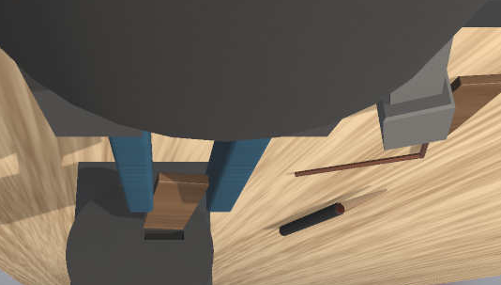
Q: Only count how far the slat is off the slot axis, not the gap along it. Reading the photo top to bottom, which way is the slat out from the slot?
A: Toward the top
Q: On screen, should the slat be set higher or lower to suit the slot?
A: lower
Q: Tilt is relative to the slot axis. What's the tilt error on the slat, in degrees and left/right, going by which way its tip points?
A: 9° left
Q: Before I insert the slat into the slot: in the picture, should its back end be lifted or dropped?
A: Dropped
